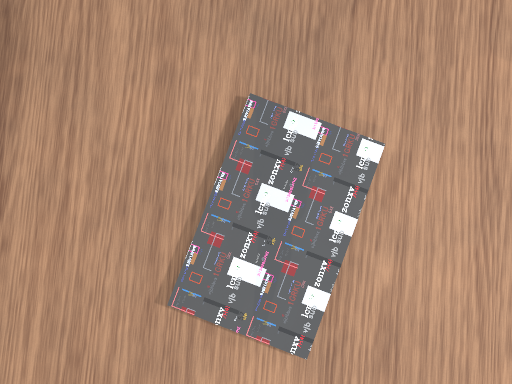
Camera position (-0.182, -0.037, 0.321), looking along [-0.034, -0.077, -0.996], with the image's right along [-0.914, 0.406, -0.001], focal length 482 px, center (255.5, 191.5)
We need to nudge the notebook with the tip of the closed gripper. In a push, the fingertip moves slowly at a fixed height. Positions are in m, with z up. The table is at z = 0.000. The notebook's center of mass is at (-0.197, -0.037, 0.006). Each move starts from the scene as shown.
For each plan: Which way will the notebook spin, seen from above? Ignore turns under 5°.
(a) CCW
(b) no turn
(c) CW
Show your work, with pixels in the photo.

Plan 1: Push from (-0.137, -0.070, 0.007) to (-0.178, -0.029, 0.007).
Center of mass: (277, 223)
Path: (173, 214) to (256, 246)
Looking along the push, its line passes 0.019 m right of the center of mass.
Pushing on the right turns it counterclockwise.
Answer: a

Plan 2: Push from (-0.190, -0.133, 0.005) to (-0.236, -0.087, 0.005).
Center of mass: (277, 223)
Path: (209, 96) to (300, 130)
Looking along the push, its line passes 0.063 m left of the center of mass.
Pushing on the left turns it clockwise.
Answer: c

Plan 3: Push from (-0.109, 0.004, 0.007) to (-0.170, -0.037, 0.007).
Center of mass: (277, 223)
Path: (178, 339) to (239, 240)
Looking along the push, its line passes 0.015 m left of the center of mass.
Pushing on the left turns it clockwise.
Answer: c

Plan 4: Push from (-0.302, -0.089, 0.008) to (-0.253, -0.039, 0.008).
Center of mass: (277, 223)
Path: (391, 87) to (355, 185)
Looking along the push, its line passes 0.039 m left of the center of mass.
Pushing on the left turns it clockwise.
Answer: c
